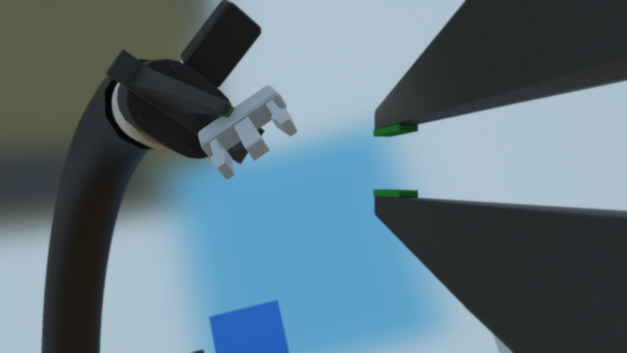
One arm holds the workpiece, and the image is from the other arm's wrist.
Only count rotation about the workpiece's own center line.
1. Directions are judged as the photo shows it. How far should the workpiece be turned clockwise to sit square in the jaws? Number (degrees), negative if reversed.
-18
